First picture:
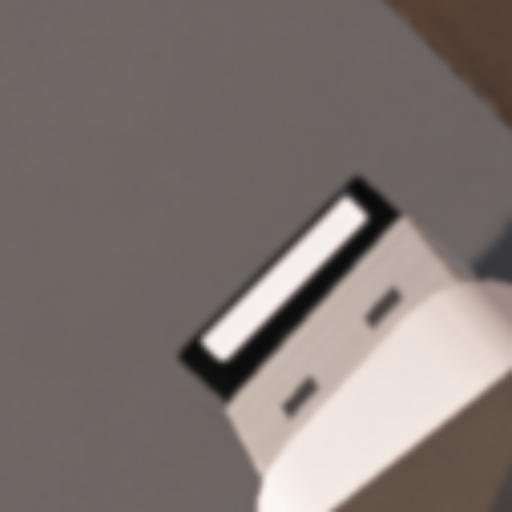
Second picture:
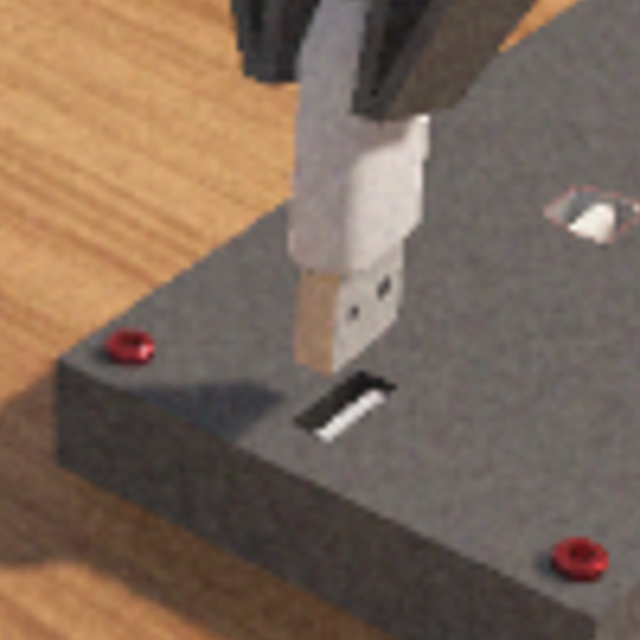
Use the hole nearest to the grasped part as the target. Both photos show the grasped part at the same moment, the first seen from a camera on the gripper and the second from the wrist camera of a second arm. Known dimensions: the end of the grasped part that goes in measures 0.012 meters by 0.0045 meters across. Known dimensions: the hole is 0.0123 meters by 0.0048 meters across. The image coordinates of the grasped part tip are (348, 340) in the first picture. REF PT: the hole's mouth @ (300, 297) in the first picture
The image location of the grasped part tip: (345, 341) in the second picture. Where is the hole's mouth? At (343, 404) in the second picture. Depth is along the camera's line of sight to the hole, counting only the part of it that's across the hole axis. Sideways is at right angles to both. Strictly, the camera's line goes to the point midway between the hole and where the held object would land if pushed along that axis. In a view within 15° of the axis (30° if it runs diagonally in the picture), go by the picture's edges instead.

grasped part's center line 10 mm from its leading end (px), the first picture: (401, 419)
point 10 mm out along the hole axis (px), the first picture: (340, 370)
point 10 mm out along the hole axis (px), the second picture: (353, 321)
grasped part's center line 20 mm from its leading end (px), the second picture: (358, 164)
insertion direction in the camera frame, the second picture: [0.03, 0.72, 0.69]
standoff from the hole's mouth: 8.2 mm
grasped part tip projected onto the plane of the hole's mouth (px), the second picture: (338, 409)
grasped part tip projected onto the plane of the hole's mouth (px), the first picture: (315, 282)
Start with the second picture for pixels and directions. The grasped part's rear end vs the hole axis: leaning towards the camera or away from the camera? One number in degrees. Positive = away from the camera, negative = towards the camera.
-0.7
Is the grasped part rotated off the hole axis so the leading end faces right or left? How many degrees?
right, 1.8 degrees
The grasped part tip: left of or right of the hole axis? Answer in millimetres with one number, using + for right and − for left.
-0.5
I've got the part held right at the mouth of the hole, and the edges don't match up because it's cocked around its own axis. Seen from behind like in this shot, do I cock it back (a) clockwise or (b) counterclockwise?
a
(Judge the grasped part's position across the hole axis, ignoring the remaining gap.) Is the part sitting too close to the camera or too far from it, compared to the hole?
Too close
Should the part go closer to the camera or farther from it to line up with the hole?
Farther
